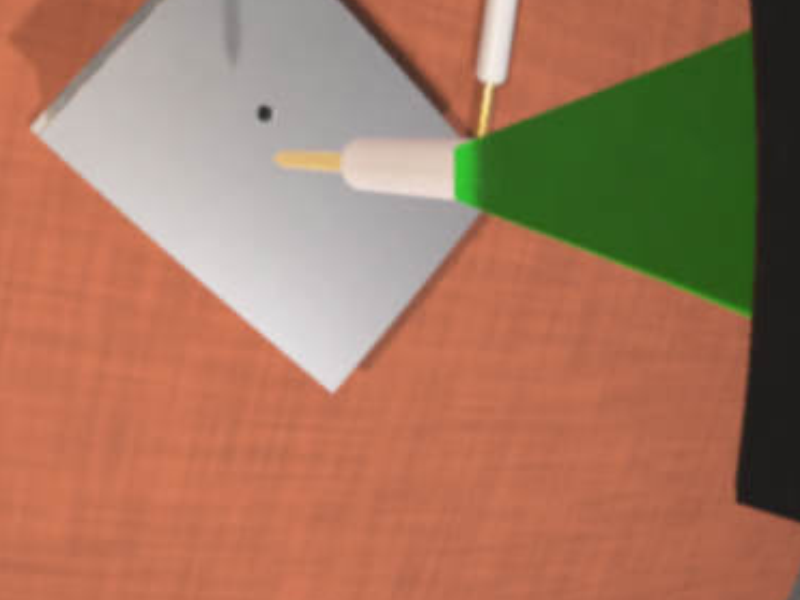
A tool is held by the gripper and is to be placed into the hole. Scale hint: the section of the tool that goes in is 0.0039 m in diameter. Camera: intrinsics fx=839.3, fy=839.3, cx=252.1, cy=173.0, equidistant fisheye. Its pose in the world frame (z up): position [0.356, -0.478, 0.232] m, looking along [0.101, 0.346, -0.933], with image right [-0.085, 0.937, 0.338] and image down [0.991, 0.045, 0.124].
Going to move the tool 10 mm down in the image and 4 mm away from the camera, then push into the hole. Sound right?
No. That move goes the wrong way. Swing the tool's back end 5.6° down in the image and 4.0° towards the camera, pivoting on its tip. Move the tool 10 mm up in the image and 4 mm away from the camera. Then push it straight in.

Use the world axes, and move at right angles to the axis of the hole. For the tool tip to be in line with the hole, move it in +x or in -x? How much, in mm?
-x, 10 mm

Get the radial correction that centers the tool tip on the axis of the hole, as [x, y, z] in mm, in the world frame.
[-9.6, 5.6, 0.0]

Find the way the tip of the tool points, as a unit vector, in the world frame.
[0.09, -0.08, -0.99]

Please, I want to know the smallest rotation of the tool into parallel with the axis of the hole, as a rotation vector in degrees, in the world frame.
[5, 5, 0]
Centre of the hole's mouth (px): [265, 113]
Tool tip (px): [273, 158]
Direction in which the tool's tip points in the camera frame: [-0.42, -0.04, 0.91]
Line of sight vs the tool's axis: 26.4°
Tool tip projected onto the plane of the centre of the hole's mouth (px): [242, 148]
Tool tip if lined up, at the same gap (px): [299, 118]
